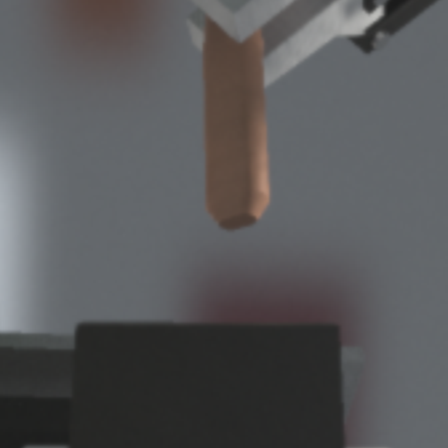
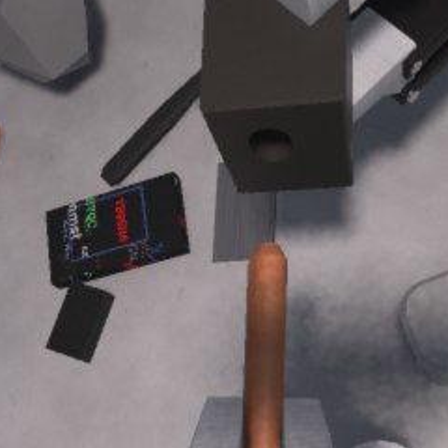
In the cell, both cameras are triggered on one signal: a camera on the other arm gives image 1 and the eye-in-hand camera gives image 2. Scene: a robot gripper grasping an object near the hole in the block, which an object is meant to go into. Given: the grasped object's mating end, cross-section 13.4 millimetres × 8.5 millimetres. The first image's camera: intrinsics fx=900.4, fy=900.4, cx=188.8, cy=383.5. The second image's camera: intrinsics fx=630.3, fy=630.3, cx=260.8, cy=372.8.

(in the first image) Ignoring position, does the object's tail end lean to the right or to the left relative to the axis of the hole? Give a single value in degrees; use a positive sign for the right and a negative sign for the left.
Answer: -1
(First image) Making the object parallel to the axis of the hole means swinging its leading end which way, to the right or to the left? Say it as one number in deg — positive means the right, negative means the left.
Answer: -1
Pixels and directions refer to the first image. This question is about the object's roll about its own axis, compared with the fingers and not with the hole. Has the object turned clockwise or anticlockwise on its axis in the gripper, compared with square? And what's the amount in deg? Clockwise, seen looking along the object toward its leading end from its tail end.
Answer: 19° clockwise
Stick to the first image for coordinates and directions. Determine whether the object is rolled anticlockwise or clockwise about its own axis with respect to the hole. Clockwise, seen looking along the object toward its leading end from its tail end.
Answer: clockwise
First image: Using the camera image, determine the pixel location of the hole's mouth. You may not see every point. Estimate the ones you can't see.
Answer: (229, 362)
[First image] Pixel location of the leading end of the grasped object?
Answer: (237, 222)
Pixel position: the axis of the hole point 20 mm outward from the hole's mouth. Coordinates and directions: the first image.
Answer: (229, 266)
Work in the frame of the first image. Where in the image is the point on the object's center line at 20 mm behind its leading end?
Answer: (235, 136)
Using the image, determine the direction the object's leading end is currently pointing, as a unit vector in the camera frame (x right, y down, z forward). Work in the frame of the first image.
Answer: [0.01, 0.94, -0.33]
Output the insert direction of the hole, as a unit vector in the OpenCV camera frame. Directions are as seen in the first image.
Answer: [-0.01, 0.95, -0.32]
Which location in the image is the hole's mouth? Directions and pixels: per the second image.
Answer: (271, 145)
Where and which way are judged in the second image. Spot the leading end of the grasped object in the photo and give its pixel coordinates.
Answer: (267, 248)
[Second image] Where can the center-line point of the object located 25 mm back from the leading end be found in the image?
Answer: (264, 343)
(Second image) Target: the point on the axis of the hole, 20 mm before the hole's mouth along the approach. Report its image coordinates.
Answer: (269, 215)
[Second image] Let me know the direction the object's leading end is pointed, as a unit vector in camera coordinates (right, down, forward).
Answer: [0.03, -0.99, 0.17]
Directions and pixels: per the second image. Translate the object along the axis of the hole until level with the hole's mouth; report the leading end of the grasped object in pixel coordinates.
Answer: (270, 142)
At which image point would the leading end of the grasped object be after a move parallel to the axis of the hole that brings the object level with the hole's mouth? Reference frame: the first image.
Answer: (238, 362)
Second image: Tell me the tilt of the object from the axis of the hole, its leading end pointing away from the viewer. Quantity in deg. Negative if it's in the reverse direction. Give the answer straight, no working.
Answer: -1
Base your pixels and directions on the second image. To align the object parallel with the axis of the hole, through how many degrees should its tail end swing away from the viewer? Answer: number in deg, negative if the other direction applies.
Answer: -1
